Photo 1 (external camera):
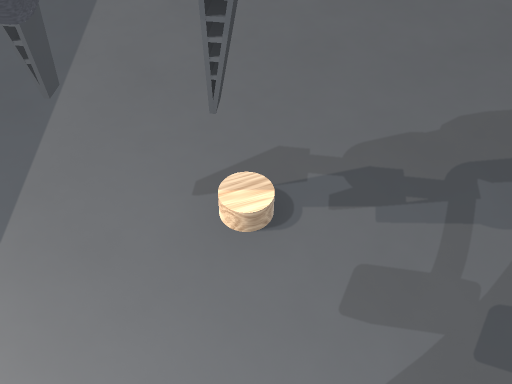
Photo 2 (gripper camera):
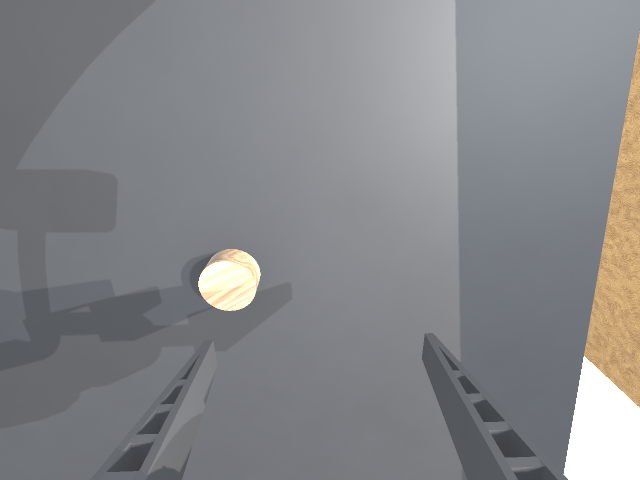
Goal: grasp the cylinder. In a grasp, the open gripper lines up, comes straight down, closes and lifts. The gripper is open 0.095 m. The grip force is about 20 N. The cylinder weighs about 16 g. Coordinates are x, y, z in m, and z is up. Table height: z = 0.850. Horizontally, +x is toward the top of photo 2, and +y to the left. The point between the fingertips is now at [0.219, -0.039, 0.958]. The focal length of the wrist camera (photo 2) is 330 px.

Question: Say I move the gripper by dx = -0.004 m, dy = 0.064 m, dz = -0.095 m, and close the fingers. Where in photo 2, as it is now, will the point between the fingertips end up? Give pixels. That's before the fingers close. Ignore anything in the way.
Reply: [227, 264]

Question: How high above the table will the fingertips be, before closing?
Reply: 0.013 m

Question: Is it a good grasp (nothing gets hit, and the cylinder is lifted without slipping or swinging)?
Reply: Yes.

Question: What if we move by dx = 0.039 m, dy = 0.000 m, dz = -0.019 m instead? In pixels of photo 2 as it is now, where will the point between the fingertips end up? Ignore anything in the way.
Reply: [318, 253]

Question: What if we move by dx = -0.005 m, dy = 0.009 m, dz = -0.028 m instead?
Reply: [301, 321]

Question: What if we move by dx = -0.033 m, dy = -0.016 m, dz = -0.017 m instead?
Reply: [347, 375]

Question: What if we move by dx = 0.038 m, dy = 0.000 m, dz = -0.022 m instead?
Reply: [318, 253]
